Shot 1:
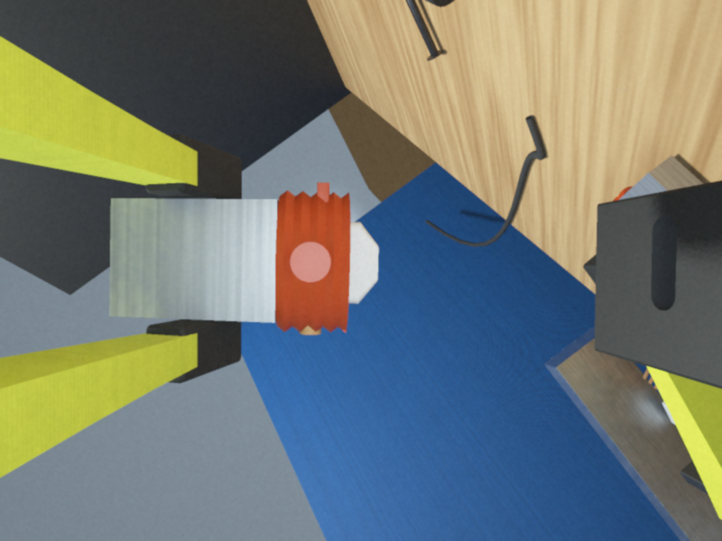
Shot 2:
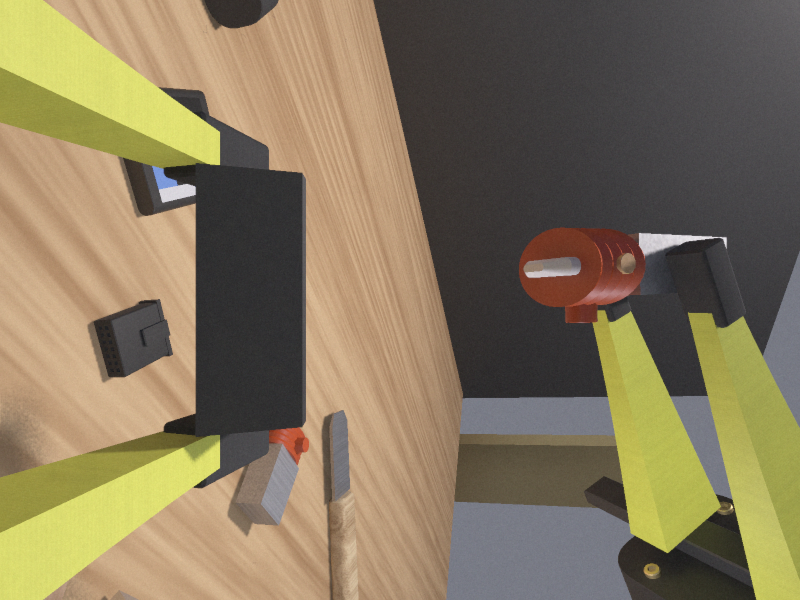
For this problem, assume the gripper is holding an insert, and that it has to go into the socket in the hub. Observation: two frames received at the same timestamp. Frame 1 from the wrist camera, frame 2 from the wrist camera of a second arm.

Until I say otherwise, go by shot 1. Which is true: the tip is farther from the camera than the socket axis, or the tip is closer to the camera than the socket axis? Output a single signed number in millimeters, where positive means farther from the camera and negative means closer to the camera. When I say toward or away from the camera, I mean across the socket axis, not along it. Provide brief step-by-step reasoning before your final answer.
Shot 1: tip at [377, 263], socket at [663, 263]
Shot 2: tip at [533, 268], socket at [283, 315]
Let g be the gap along the axis, d the offset away from shot 1's camera, and s the offset downward in shot 1
s ≈ 0.5 mm
In shot 1 it looks 51.0 mm out along the axis: 0.76 g + 0.65 d = 51.0
In shot 2 it looks -10.6 mm across the axis (down is positive): -1.0 d + 0.03 s = -10.6
Solving: g = 58.0 mm, d = 10.6 mm
Final answer: +10.6
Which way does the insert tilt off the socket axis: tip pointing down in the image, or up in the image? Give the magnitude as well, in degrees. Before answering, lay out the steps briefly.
Tip at [377, 263]
50 mm back along its center line: [132, 257]
If it were straight, that would be at [129, 261]
The difference has a component of 3.9 px up in the image
At about 4.98 px/mm, that's 3.9 / 4.98 = 0.8 mm
Its back end leans asin(0.8 / 50) = 1° that way, so its tip points down in the image
Final answer: 1 degree down
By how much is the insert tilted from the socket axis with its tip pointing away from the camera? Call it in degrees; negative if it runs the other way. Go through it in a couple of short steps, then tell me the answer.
If it were straight, the insert would be seen about 80° from end-on
It's seen about 82° from end-on
Its back end leans 82 - 80 = 2° farther from the camera, so its tip points closer to the camera
Final answer: -2
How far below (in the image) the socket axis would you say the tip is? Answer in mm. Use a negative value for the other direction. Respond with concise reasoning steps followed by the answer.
Tip at [377, 263], socket at [663, 263]
Gap along the axis ≈ 58.1 mm
Pushed straight in, it lands at [627, 265]
Its miss has a component of 2.4 px down in the image
Scale that way ≈ 4.58 px/mm
Offset = 2.4 / 4.58 = 0.5 mm
Final answer: +0.5
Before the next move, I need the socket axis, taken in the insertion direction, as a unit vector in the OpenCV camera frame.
[0.99, 0.01, 0.13]
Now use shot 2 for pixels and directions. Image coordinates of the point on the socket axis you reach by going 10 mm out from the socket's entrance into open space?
[333, 315]
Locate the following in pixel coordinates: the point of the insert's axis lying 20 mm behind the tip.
[598, 267]
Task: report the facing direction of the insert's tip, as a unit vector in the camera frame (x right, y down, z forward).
[-0.92, 0.03, -0.38]
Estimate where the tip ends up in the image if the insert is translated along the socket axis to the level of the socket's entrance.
[284, 261]
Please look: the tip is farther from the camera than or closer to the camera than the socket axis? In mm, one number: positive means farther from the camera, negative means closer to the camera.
-0.3
